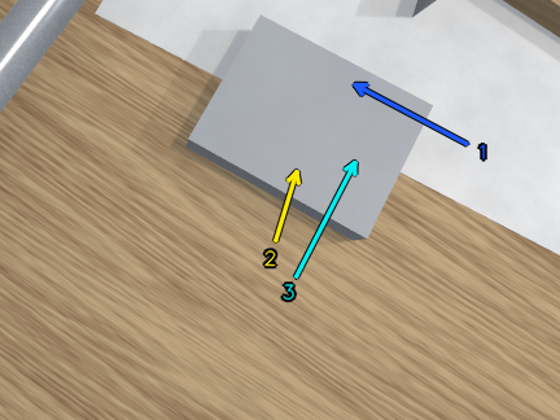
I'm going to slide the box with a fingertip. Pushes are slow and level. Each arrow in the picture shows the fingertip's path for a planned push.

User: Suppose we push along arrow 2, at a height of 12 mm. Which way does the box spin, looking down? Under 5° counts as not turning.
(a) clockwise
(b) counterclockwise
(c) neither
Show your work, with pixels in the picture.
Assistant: The push goes from (275, 240) to (296, 171).
In the picture, it goes mostly up.
The center of mass is at (306, 126).
The push's line passes through the center of mass.
Pushing up, through the center of mass, slides it with almost no turn.
Answer: c
